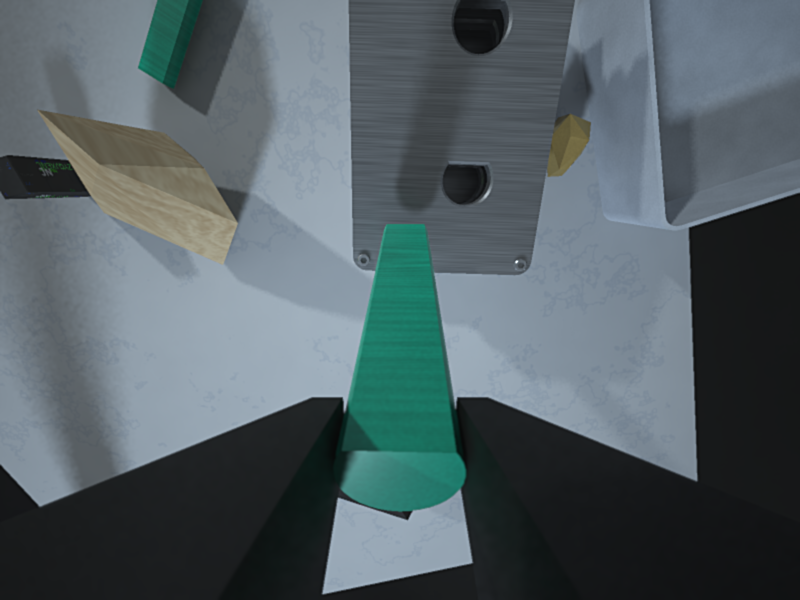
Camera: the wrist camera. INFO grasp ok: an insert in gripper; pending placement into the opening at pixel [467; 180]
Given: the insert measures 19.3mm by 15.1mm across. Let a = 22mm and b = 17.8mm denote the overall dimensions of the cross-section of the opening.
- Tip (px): [405, 236]
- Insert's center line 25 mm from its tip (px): [405, 259]
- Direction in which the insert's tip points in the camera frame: [0.02, -0.50, 0.87]
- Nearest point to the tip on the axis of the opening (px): [474, 179]
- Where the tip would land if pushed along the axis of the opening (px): [405, 231]

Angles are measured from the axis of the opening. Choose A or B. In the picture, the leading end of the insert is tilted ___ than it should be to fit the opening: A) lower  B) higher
B

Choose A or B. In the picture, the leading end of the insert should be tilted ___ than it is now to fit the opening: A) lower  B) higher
A

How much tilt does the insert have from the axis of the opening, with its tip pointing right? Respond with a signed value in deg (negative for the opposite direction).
+1

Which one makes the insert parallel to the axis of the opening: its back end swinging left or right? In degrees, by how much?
1 degree right

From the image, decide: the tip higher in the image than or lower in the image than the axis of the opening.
Lower
